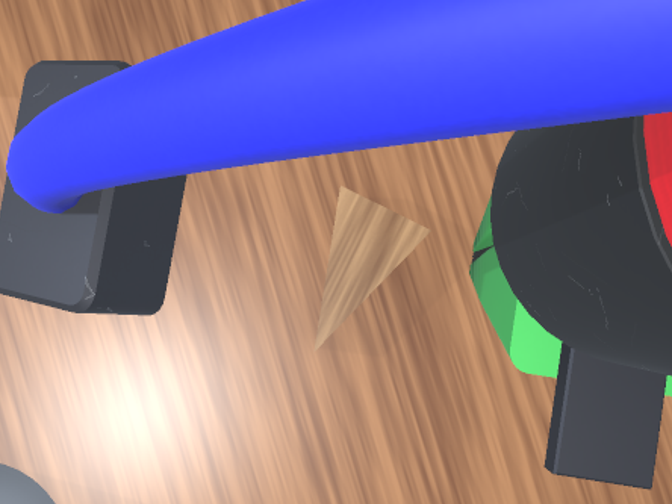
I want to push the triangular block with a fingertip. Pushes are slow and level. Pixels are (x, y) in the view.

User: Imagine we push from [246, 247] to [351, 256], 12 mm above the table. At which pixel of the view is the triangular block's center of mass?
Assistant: [360, 257]

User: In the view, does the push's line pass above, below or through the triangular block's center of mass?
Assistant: Through it

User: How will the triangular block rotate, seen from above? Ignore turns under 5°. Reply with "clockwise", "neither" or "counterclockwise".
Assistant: neither
